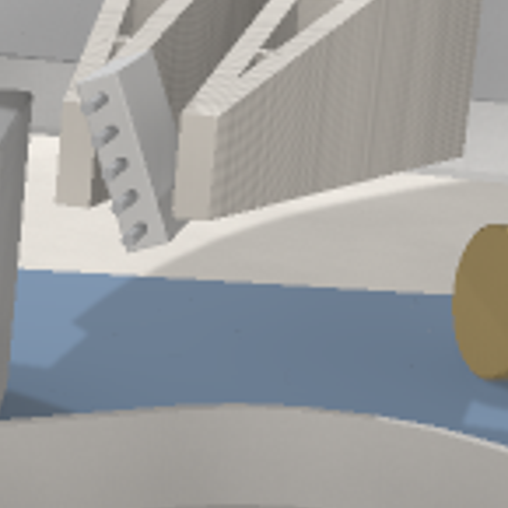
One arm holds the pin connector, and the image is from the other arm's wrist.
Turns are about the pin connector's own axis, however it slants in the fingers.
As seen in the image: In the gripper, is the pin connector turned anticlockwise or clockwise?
Anticlockwise
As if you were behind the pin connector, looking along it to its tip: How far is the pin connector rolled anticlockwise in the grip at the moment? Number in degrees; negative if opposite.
-22
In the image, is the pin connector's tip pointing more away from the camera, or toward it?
Toward
